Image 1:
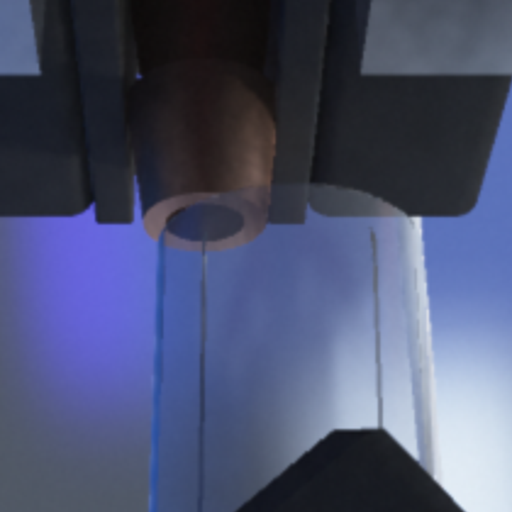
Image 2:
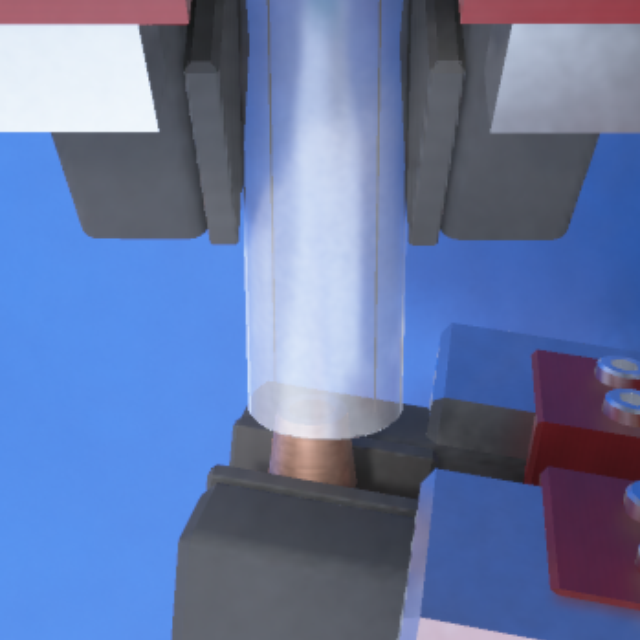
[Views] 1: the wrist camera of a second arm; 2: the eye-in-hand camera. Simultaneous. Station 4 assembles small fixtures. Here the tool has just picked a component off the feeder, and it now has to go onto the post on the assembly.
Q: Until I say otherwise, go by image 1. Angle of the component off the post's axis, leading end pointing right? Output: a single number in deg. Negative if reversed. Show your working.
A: Leading end at (289, 244)
10 mm back along its center line: (291, 443)
If it were straight, that would be at (298, 442)
The difference has a component of 7.1 px left
At about 22.36 px/mm, that's 7.1 / 22.36 = 0.3 mm
Its rear end leans asin(0.3 / 10) = 2° that way, so its leading end points right
So: 2
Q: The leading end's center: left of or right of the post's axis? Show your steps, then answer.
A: Leading end at (289, 244), post at (204, 223)
Gap along the axis ≈ 2.1 mm
Pushed straight on, it lands at (287, 204)
Its miss has a component of 82.9 px right
Scale that way ≈ 20.54 px/mm
Offset = 82.9 / 20.54 = 4.0 mm
So: Right
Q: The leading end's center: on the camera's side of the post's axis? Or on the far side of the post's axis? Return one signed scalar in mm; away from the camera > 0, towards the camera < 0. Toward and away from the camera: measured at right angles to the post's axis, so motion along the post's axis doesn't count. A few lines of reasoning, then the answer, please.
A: Image 1: leading end at (289, 244), post at (204, 223)
Image 2: leading end at (325, 408), post at (311, 409)
Let g be the gap along the axis, d the offset away from image 1's camera, and s the offset to the right in image 1
s ≈ 4.0 mm
In image 1 it looks 1.1 mm out along the axis: 0.88 g + 0.48 d - 0.02 s = 1.1
In image 2 it looks 1.1 mm across the axis (right is positive): -0.99 d - 0.12 s = 1.1
Solving: g = 2.2 mm, d = -1.6 mm
So: -1.6
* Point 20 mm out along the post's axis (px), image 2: (311, 182)
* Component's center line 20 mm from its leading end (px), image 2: (324, 166)
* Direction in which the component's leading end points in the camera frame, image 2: [0.01, 0.95, 0.32]
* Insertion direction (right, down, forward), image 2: [0.00, 0.94, 0.35]
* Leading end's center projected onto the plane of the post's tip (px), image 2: (325, 431)
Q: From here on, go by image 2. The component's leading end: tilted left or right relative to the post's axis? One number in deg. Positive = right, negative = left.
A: 0
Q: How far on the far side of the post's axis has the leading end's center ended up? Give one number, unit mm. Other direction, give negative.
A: -4.2
